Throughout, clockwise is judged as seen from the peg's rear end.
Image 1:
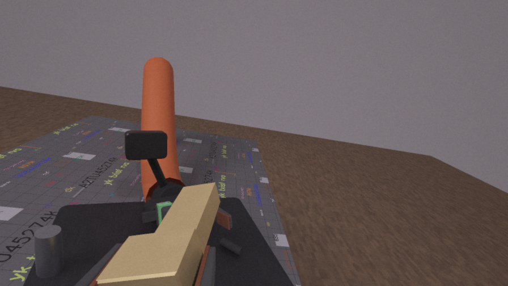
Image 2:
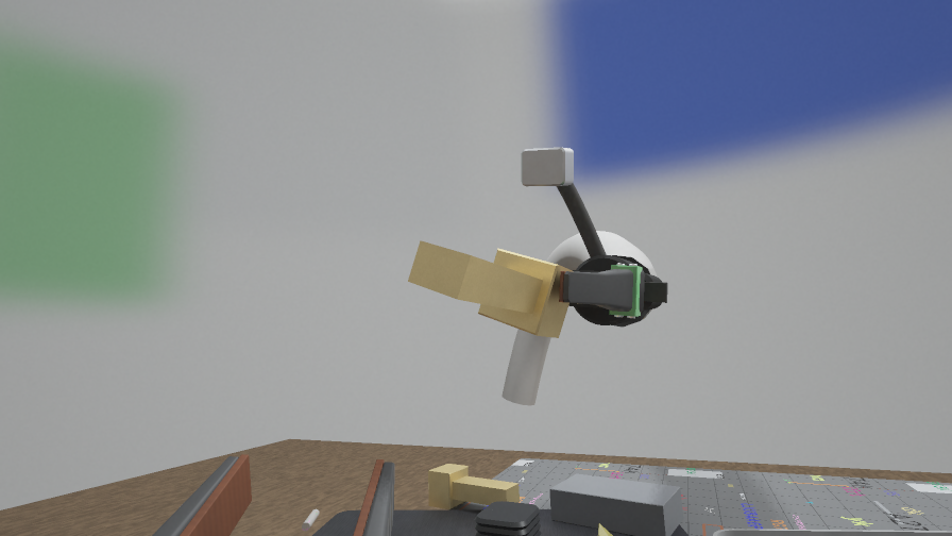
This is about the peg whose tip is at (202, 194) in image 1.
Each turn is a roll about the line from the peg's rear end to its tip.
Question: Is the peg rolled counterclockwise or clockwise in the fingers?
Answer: Counterclockwise
